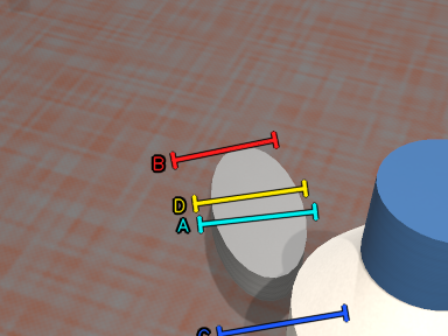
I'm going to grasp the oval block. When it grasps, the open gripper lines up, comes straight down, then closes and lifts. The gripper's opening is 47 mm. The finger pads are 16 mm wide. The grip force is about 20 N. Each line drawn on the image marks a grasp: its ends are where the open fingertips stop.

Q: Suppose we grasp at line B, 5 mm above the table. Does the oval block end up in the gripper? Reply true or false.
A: false
